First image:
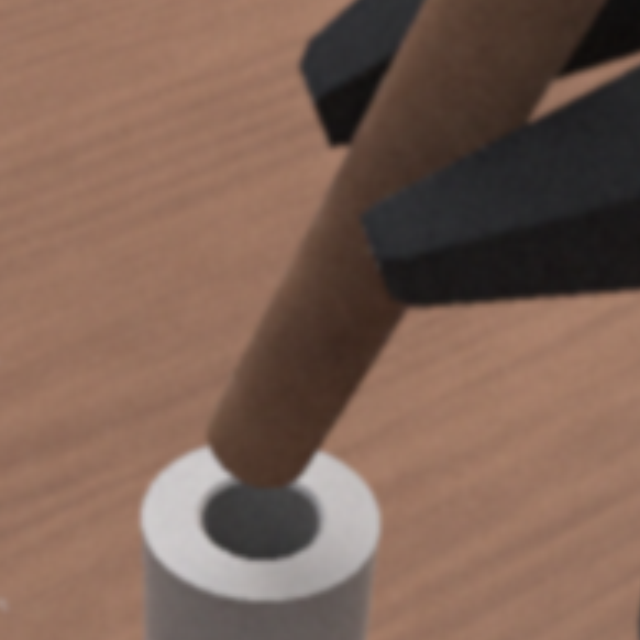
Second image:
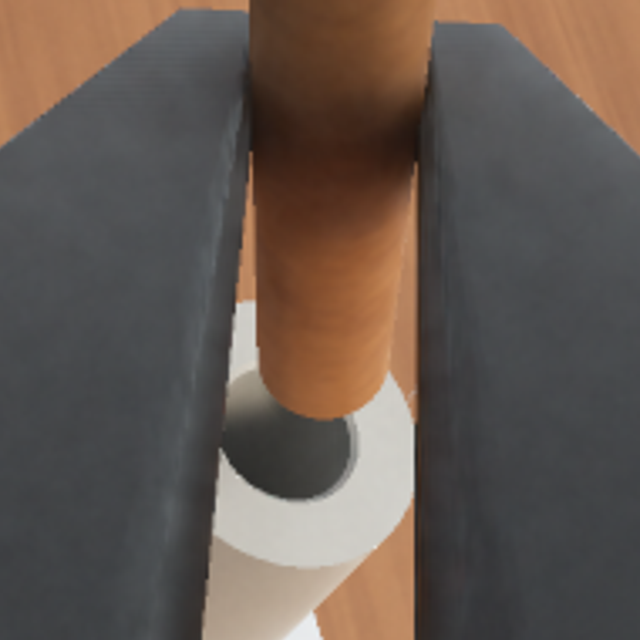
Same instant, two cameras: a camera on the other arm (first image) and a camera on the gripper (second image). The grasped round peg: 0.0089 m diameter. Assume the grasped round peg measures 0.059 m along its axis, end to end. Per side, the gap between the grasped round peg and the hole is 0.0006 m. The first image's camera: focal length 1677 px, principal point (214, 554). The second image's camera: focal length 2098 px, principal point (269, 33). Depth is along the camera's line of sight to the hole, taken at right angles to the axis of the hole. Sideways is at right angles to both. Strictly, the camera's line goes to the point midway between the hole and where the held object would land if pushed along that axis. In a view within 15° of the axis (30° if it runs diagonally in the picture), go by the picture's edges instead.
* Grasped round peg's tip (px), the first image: (259, 441)
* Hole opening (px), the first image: (260, 515)
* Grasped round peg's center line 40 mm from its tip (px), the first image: (458, 95)
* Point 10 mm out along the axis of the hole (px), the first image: (265, 425)
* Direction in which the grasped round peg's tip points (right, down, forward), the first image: [-0.28, 0.47, 0.84]
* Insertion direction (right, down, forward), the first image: [-0.02, 0.72, 0.69]
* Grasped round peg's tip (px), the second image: (323, 355)
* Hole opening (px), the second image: (286, 429)
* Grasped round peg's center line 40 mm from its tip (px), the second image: (338, 72)
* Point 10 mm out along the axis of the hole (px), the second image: (340, 364)
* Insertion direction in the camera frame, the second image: [-0.36, 0.57, 0.74]
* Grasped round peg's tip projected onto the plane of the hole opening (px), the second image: (273, 415)
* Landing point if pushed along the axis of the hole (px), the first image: (255, 525)
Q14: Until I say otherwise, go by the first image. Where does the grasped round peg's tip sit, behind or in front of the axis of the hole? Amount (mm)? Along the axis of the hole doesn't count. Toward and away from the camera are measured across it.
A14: In front, 1.2 mm
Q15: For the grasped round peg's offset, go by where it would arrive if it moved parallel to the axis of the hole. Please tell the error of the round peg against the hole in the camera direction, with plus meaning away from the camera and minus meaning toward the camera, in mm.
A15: -1.2 mm
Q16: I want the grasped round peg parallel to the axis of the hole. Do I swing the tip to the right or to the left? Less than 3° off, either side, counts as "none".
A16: Right
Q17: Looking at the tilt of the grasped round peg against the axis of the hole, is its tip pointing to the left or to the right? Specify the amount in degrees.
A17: Left, 16°
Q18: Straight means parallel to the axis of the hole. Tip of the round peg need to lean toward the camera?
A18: Yes
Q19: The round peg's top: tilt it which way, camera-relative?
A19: Away from the camera.
